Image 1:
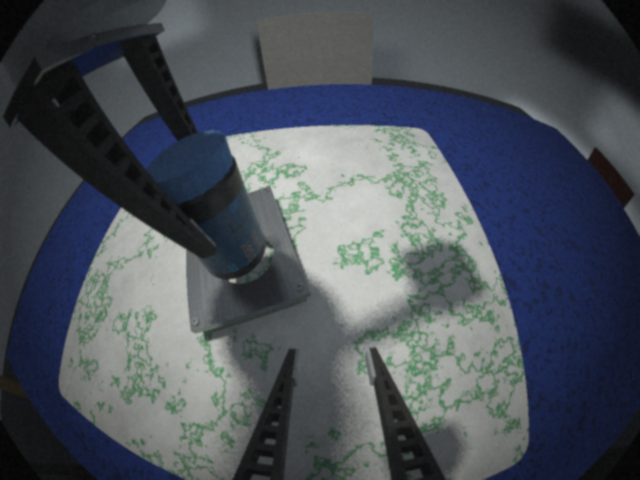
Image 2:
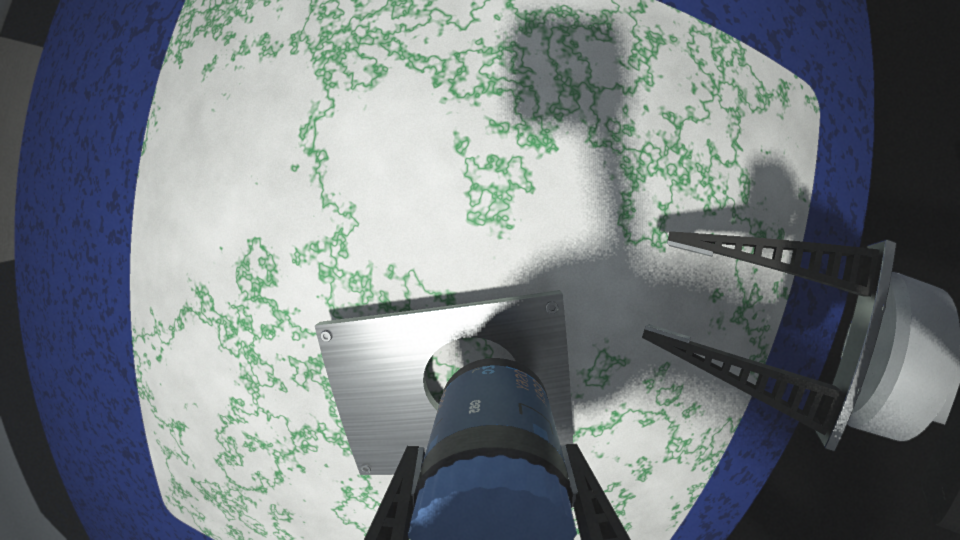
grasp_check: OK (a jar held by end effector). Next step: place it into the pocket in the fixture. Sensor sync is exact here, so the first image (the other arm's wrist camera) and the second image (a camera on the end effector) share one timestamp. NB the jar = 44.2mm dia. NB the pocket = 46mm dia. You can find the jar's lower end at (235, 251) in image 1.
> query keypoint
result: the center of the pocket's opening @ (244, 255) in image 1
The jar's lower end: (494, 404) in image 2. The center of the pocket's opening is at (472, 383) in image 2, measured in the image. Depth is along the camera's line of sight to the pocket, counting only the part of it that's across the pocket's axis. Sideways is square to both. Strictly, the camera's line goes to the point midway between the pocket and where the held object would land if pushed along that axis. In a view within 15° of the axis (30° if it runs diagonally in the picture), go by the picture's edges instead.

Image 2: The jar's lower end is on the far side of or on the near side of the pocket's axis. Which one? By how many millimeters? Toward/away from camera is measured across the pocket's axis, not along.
0.2 mm to the near side
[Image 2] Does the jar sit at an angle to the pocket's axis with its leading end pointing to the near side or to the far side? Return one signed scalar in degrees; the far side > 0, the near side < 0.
0
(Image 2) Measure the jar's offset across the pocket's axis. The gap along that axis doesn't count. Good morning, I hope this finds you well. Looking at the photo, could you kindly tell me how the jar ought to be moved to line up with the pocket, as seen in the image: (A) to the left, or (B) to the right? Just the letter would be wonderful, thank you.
A
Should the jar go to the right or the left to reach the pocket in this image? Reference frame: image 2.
The left
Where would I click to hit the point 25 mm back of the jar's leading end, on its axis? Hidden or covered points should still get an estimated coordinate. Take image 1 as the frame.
(220, 226)
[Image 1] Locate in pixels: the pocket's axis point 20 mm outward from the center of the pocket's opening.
(235, 240)
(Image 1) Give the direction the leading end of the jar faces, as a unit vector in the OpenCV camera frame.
[0.06, 0.61, 0.79]
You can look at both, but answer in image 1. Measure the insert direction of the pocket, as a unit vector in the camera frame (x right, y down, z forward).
[0.05, 0.58, 0.81]
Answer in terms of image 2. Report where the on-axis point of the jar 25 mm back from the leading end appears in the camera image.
(494, 437)
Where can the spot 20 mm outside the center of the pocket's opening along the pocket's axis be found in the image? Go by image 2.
(470, 404)
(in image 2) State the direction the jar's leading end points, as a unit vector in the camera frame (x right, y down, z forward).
[0.05, -0.16, 0.99]
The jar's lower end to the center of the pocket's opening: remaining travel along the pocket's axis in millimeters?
20.3 mm
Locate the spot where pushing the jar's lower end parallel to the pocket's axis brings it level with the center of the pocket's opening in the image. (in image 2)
(493, 383)
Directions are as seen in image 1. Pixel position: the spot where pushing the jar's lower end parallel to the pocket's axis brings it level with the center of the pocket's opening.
(245, 267)
